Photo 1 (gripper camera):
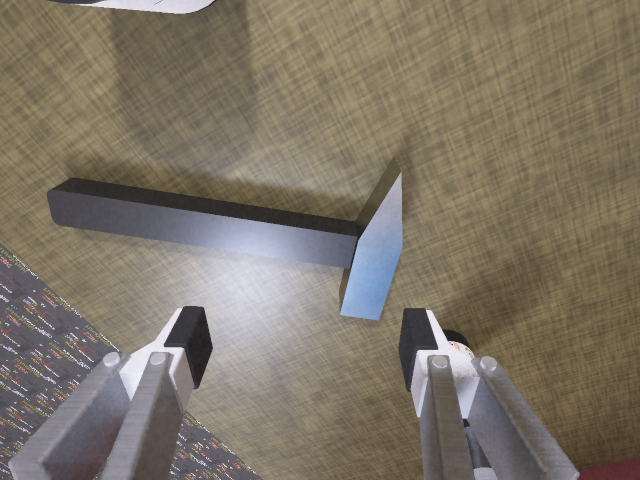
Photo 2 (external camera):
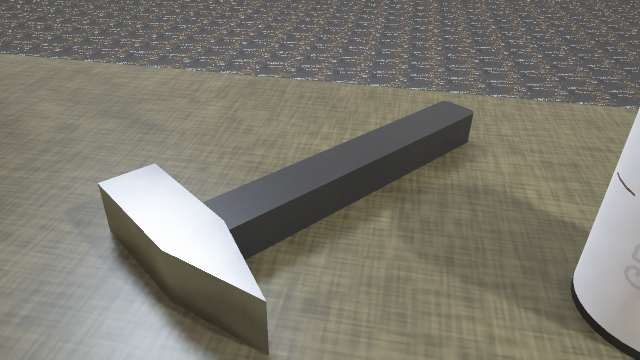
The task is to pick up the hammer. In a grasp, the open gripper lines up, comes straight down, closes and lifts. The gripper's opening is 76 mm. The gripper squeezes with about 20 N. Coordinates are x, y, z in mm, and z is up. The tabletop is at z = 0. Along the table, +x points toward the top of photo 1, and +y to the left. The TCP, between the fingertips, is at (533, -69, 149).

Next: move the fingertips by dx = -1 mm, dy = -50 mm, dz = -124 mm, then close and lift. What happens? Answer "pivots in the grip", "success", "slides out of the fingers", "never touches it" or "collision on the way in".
pivots in the grip

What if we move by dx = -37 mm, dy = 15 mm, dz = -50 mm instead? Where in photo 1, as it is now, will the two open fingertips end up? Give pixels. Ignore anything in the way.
(218, 312) and (352, 313)

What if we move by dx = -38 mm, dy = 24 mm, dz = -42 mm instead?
(197, 324) and (335, 326)

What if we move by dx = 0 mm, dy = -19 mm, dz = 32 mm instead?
(240, 400) and (479, 404)

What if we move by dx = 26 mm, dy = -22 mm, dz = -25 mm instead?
(269, 241) and (451, 242)
